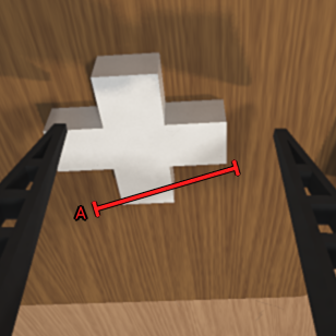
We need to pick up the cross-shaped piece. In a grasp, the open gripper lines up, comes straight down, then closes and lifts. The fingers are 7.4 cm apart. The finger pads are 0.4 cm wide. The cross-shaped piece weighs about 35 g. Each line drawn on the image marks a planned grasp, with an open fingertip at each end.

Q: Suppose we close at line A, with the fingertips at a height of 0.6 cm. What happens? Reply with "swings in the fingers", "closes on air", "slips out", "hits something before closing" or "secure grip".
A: slips out
